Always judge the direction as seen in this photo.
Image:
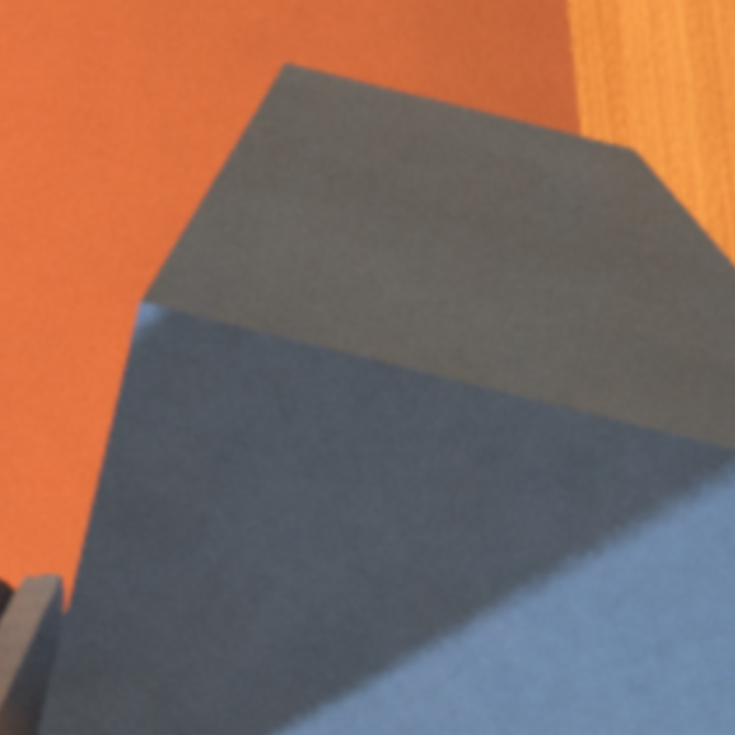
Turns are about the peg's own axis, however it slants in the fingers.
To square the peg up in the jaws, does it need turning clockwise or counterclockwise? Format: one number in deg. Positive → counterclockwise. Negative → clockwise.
+16.5
